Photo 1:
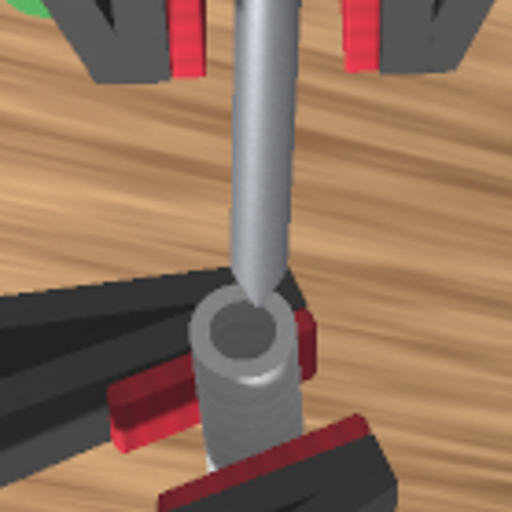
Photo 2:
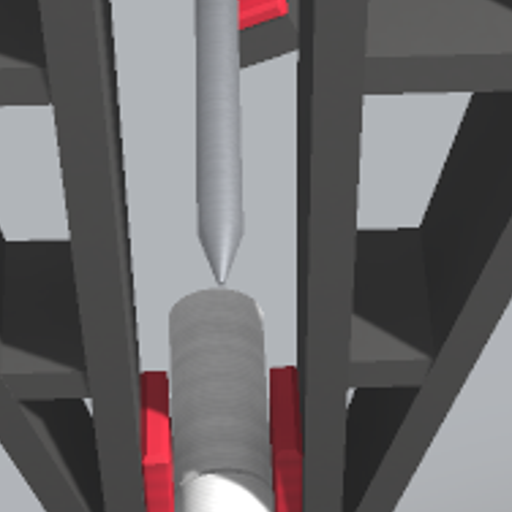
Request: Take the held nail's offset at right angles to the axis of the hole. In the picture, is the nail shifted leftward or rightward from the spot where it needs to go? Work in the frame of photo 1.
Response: It's shifted rightward.

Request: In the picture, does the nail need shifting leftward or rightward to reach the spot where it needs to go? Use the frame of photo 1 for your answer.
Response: It needs shifting leftward.

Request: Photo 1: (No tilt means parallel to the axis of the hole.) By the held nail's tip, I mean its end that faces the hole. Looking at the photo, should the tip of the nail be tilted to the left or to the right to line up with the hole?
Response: To the right.

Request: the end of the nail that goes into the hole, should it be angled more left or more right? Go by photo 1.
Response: right
